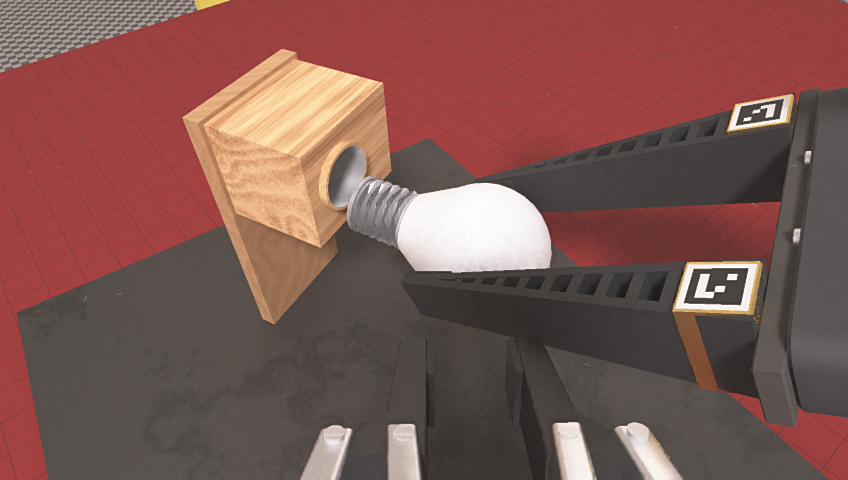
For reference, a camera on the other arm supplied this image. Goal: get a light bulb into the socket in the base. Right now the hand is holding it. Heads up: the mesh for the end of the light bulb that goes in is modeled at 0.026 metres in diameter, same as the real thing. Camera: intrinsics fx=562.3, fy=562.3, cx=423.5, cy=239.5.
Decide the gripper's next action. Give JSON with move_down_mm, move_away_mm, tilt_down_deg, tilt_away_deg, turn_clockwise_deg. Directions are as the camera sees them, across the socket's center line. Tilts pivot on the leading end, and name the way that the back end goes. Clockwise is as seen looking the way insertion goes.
{"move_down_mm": -8.3, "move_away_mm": -8.3, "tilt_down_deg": -2, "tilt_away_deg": -1, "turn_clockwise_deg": 0}
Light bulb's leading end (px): (362, 202)
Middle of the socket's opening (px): (347, 176)
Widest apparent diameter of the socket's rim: 64 px
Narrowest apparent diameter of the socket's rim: 32 px
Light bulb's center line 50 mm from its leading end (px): (464, 243)
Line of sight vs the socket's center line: 60°
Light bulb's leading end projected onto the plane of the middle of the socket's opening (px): (350, 198)
